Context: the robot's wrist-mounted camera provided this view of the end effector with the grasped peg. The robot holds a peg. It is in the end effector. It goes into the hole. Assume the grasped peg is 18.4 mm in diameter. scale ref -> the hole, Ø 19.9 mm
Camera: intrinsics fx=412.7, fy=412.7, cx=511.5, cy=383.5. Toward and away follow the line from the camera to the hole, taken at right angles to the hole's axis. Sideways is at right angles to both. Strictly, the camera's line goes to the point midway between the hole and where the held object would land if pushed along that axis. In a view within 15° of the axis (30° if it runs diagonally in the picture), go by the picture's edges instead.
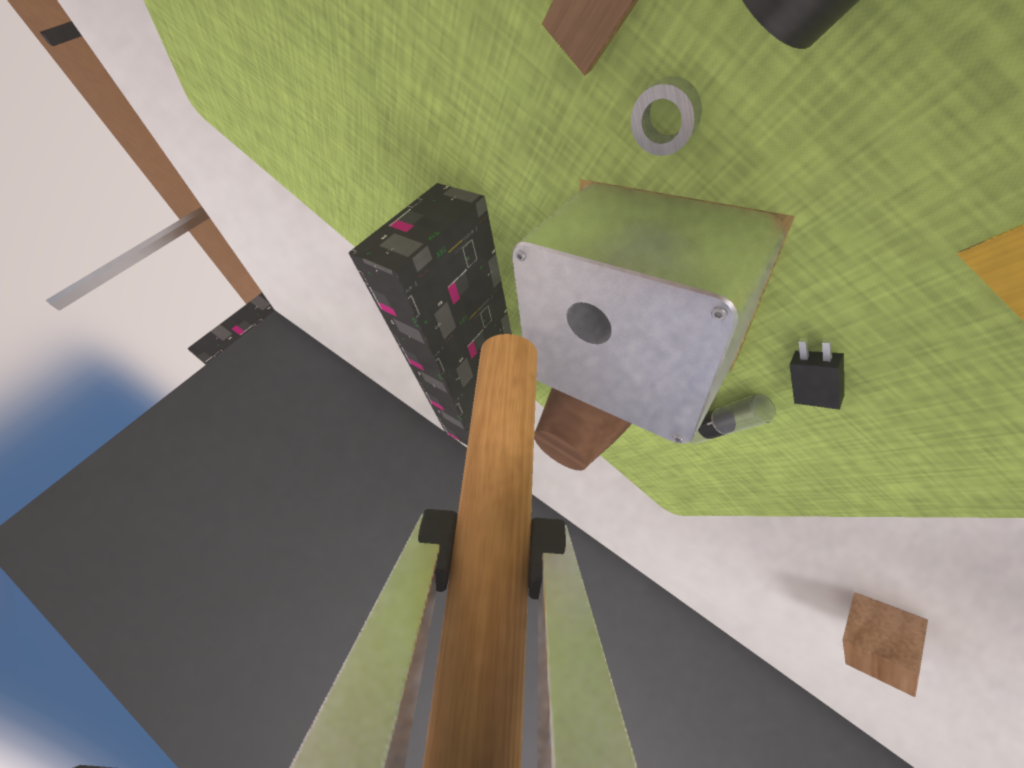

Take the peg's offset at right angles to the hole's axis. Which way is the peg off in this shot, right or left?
It's off to the left.

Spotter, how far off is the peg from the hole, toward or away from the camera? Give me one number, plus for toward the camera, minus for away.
+8.4 mm

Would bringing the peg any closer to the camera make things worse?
Yes

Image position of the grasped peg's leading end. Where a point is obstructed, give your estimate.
(509, 353)

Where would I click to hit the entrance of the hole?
(588, 323)

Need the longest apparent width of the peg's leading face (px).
56

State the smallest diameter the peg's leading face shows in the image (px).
35

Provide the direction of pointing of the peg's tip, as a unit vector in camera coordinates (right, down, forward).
[0.07, -0.82, 0.57]

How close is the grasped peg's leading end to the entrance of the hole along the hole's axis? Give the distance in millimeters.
39.7 mm

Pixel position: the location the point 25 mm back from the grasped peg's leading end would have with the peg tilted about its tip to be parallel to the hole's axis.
(459, 404)
